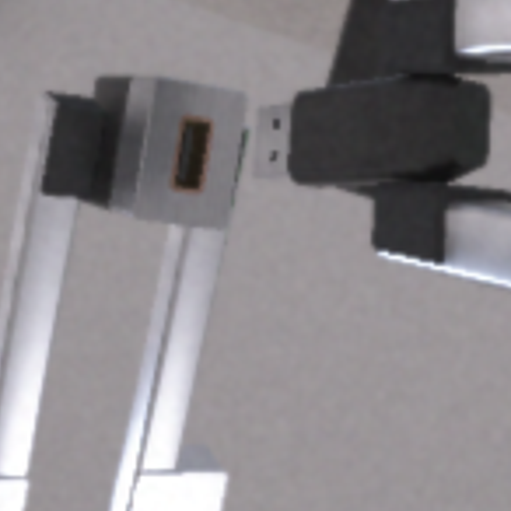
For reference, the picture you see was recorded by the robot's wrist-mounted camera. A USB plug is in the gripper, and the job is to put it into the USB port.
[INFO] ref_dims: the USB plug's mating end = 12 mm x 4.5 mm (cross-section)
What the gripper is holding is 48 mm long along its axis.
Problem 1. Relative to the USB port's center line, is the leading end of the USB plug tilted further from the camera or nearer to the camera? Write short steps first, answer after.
Leading end at [264, 143]
30 mm back along its center line: [386, 132]
If it were straight, that would be at [352, 154]
The difference has a component of 33.5 px further from the camera
At about 5.77 px/mm, that's 33.5 / 5.77 = 5.8 mm
Its back end leans asin(5.8 / 30) = 11° that way, so its leading end points nearer to the camera
Final answer: Nearer
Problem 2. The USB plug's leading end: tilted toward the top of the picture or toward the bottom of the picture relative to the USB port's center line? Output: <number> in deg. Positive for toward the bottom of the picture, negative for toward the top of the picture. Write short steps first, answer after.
Leading end at [264, 143]
30 mm back along its center line: [386, 132]
If it were straight, that would be at [352, 154]
The difference has a component of 27.5 px toward the top of the picture
At about 6.7 px/mm, that's 27.5 / 6.7 = 4.1 mm
Its back end leans asin(4.1 / 30) = 8° that way, so its leading end points toward the bottom of the picture
Final answer: 8
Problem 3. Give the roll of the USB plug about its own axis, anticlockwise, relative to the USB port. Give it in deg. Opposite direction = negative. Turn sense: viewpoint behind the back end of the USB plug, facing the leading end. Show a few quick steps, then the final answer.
Across its leading end, its midline runs from [262, 179] to [267, 109]
Matched to the USB port, that would run from [261, 179] to [267, 109]
So it's rolled about 1° anticlockwise
Final answer: 1
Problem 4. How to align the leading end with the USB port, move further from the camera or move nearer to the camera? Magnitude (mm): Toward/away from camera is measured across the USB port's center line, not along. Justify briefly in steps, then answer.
Leading end at [264, 143], USB port at [192, 154]
Gap along the axis ≈ 21.1 mm
Pushed straight in, it lands at [215, 138]
Its miss has a component of 21.0 px further from the camera
Scale that way ≈ 5.05 px/mm
Offset = 21.0 / 5.05 = 4.2 mm
Final answer: 4.2 mm nearer
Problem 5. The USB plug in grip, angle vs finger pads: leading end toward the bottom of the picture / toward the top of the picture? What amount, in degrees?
6° down
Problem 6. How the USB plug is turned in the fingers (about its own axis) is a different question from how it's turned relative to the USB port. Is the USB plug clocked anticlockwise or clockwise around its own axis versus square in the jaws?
Clockwise
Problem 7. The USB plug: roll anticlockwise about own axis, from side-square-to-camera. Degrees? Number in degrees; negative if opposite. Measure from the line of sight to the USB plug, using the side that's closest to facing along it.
-12
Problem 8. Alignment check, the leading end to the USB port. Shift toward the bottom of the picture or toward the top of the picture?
Down
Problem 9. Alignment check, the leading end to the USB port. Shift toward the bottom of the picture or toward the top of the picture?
Down
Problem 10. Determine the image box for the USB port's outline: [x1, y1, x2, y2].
[173, 118, 210, 190]
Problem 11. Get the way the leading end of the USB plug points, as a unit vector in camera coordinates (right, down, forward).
[-0.67, 0.06, 0.74]
